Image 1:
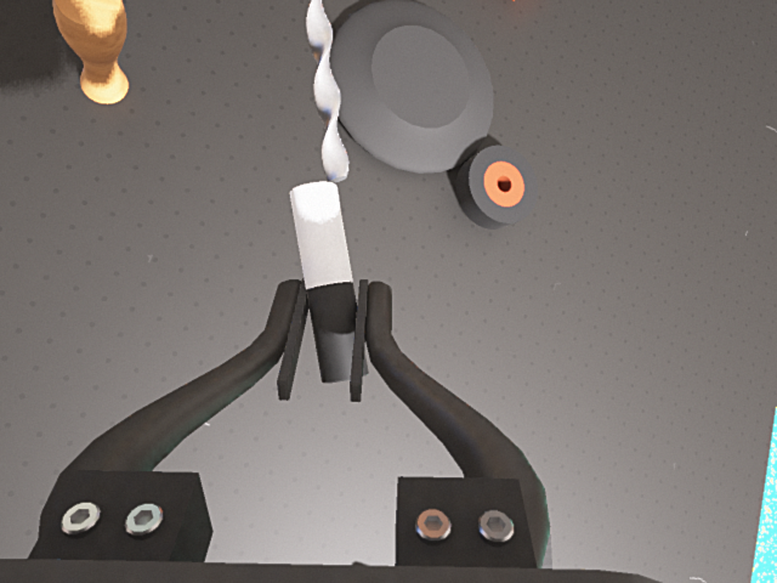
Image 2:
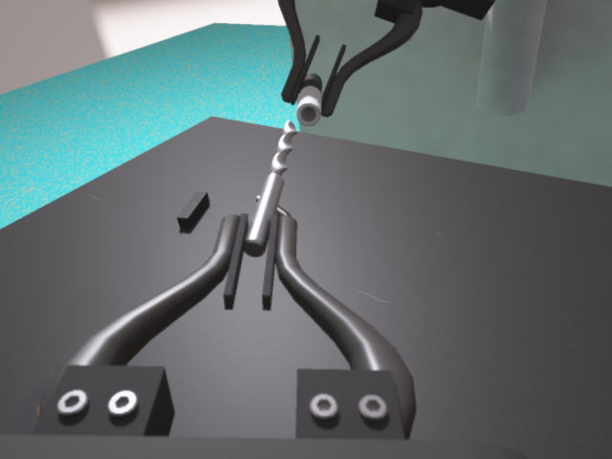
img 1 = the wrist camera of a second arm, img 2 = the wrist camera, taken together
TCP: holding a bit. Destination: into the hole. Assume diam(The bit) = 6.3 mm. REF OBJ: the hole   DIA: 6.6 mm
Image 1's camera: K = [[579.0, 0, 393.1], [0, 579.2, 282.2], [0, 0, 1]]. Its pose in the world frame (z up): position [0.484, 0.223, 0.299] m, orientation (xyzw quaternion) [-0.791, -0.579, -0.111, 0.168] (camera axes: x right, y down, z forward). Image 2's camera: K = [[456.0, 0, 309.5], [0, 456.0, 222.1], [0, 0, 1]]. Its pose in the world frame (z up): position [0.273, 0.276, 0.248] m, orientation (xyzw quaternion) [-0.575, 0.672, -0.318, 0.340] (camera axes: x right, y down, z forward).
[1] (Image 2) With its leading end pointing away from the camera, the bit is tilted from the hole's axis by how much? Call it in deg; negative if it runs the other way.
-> -1

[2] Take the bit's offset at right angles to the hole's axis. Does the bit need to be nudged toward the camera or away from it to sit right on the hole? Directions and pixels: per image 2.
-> Toward it

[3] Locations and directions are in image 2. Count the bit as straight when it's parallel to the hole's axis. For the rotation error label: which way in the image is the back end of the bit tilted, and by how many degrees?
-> Left, 3°
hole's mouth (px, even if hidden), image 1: [312, 188]
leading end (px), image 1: [337, 179]
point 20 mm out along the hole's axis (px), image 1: [297, 101]
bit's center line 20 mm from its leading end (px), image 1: [327, 97]
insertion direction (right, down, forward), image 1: [0.18, 0.98, -0.07]
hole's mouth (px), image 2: [308, 115]
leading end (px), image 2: [291, 126]
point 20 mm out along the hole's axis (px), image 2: [306, 134]
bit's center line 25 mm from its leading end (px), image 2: [283, 153]
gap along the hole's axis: 2.5 mm
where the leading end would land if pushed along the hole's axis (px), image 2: [292, 124]
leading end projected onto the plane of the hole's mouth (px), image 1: [339, 190]
